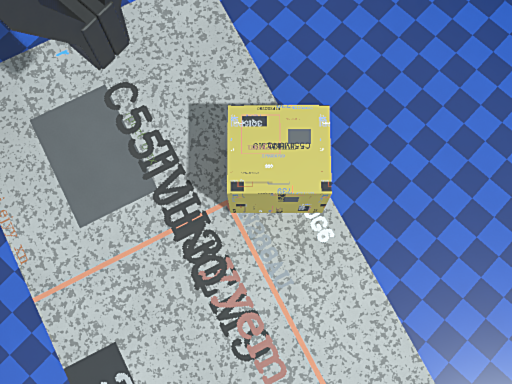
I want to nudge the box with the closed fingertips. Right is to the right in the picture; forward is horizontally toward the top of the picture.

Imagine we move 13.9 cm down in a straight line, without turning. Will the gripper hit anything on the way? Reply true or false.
false
